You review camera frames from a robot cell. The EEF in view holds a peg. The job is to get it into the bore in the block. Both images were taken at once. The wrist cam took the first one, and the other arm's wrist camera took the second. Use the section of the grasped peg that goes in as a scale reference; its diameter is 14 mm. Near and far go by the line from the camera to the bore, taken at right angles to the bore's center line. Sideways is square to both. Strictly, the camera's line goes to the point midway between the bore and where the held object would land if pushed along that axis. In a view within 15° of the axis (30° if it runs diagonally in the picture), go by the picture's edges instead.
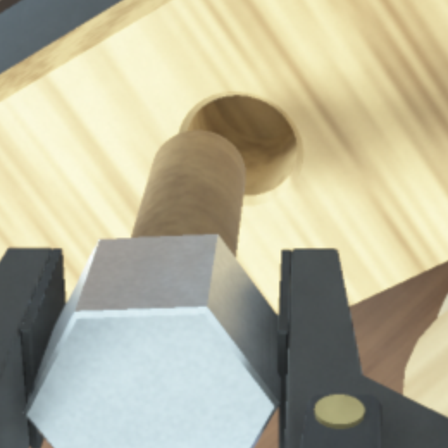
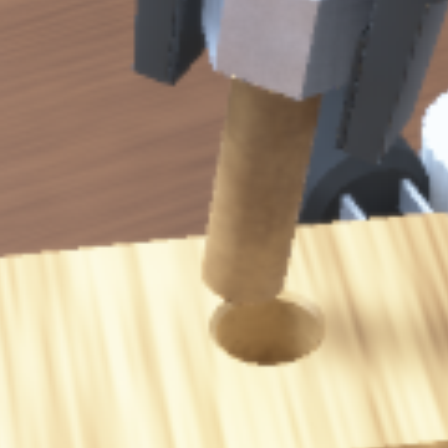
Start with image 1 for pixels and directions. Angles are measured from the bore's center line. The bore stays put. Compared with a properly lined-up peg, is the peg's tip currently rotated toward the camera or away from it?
The tip is rotated 6° away from the camera.
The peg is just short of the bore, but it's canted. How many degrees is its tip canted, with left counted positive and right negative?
+5°
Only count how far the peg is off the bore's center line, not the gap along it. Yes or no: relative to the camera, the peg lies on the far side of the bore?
Yes
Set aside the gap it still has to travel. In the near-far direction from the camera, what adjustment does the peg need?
Move it nearer the camera.
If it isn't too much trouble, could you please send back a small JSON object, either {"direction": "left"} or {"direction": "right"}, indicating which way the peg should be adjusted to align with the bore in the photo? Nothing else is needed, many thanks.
{"direction": "right"}
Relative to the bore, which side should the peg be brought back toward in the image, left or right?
Right
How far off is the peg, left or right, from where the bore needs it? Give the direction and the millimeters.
4.5 mm left
